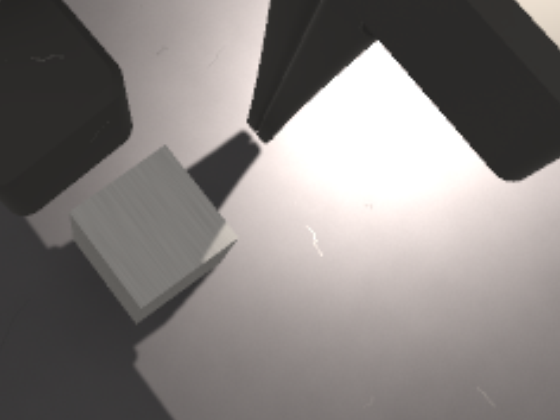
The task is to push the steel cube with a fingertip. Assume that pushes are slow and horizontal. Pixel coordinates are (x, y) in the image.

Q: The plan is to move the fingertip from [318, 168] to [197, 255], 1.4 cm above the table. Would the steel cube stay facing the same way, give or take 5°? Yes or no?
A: No
